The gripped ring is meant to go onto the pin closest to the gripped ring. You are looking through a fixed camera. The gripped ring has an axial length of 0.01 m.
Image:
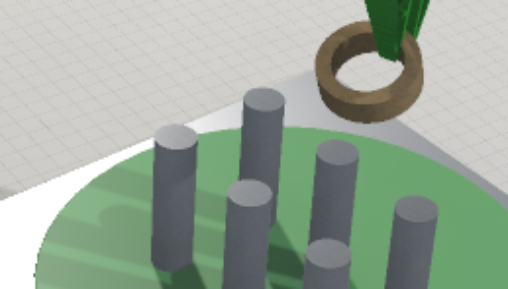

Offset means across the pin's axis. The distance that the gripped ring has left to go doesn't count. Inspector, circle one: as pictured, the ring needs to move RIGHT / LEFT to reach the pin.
Left
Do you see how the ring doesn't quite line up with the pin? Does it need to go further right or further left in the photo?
It needs to go further left.
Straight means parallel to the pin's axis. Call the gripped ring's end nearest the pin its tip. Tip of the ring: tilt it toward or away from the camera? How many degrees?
Toward, 19°
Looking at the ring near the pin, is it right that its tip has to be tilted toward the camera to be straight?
Yes
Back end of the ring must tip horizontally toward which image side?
Right
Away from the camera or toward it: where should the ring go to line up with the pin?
Away from it
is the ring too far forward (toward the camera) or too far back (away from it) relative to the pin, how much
too far forward, 9.4 mm
